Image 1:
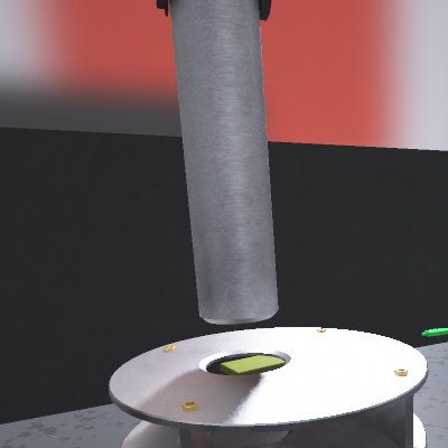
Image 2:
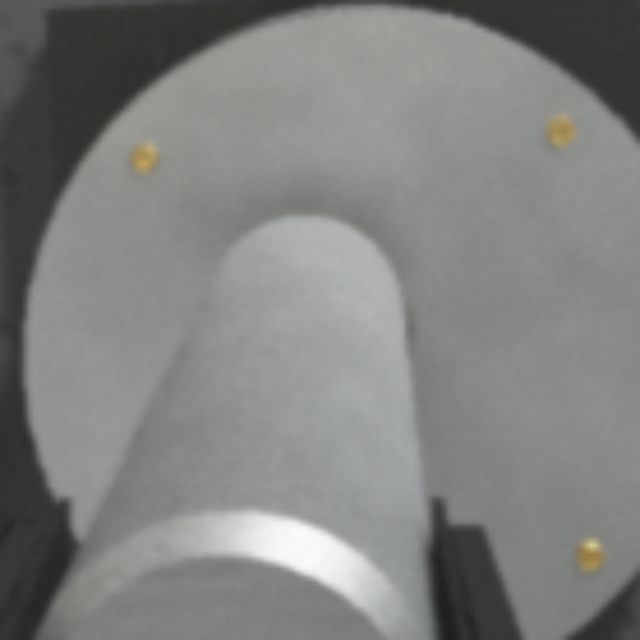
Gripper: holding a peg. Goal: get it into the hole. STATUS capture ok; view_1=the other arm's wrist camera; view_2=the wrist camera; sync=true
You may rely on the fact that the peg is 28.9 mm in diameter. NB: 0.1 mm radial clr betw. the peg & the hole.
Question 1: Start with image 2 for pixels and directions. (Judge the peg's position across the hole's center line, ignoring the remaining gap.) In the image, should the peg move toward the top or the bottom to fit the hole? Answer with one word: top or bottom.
bottom

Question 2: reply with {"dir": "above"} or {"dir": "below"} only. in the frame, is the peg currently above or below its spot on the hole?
{"dir": "above"}
